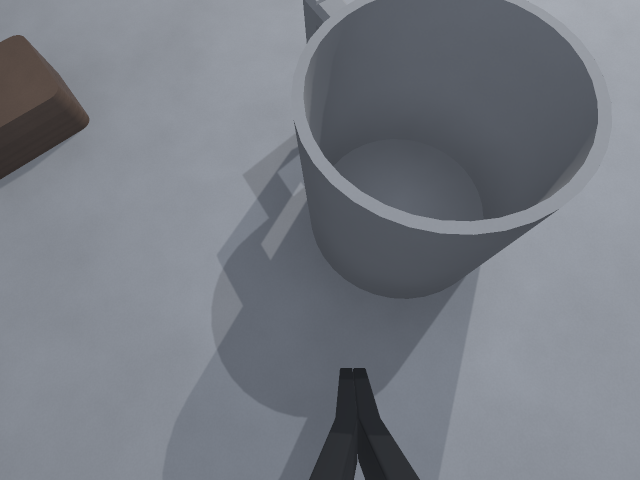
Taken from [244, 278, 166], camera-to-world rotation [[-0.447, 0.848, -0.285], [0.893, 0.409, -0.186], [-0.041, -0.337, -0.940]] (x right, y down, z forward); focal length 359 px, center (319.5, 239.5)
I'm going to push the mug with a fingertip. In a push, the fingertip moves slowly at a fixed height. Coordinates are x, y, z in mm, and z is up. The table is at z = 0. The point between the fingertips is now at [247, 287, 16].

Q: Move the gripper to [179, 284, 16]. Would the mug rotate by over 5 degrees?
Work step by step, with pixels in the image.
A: The push goes from [352, 387] to [412, 235].
In the image, it goes mostly up.
The center of mass is at [403, 166]. Projected to the push's height, it's at [395, 188].
The push's line passes right of the center of mass.
Pushing up, right of the center of mass, turns it counterclockwise.
Answer: Yes

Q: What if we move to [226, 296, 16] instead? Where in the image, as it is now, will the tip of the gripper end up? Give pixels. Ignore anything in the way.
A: [395, 348]
